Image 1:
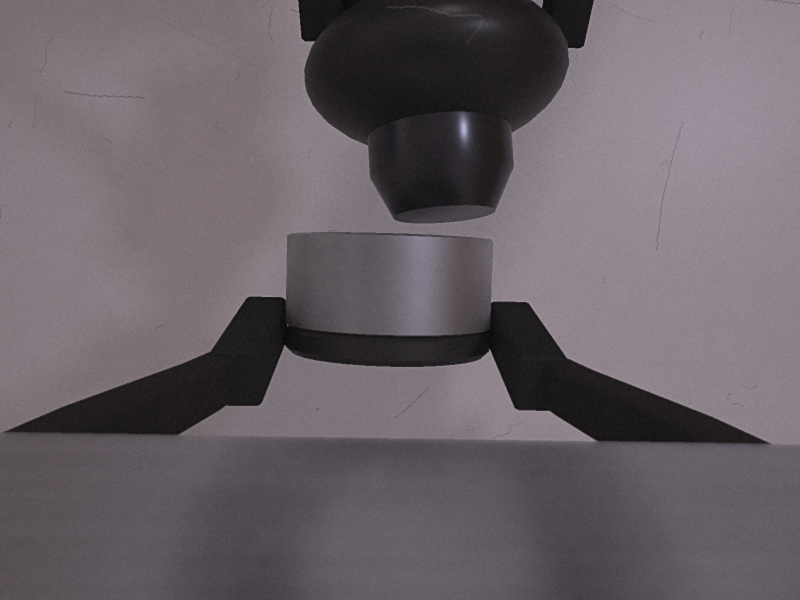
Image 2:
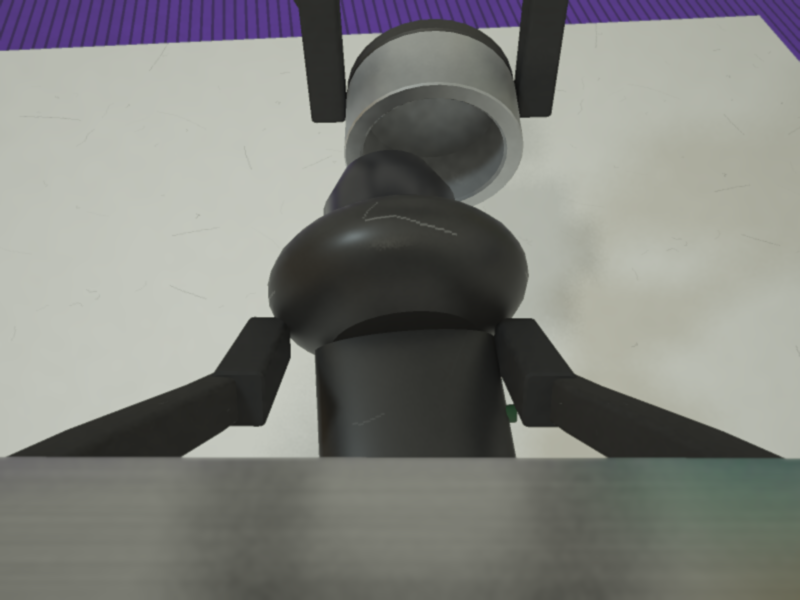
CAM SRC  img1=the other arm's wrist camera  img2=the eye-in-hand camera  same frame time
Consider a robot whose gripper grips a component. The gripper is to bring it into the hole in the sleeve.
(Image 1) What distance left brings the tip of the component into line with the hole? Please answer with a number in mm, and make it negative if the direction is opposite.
11.6
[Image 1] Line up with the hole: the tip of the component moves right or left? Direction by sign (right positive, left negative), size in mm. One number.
-11.6
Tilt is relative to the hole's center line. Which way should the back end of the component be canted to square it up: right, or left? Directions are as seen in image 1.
It should be canted right.
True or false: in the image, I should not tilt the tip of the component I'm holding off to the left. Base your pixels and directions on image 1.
False
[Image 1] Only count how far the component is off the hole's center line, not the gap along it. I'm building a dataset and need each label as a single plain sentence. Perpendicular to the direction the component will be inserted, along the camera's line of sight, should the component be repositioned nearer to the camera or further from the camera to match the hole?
It should be repositioned nearer to the camera.
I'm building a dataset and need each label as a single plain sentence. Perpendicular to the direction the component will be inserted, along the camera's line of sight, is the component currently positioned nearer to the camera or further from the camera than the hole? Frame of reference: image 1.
It is positioned further from the camera.
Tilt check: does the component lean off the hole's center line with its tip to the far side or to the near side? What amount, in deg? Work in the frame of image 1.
Near side, 5 deg
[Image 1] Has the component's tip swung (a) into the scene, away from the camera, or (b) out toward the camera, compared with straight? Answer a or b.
b
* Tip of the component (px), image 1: [444, 215]
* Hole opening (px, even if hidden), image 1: [390, 237]
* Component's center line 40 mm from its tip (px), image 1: [432, 37]
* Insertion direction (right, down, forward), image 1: [-0.03, 1.00, 0.06]
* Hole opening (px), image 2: [433, 157]
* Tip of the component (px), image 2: [386, 180]
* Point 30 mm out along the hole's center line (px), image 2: [438, 253]
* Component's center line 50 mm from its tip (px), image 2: [407, 368]
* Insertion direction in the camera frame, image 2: [0.00, -0.83, 0.55]
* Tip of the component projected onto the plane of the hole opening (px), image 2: [386, 164]
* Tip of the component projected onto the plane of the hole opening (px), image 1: [443, 239]
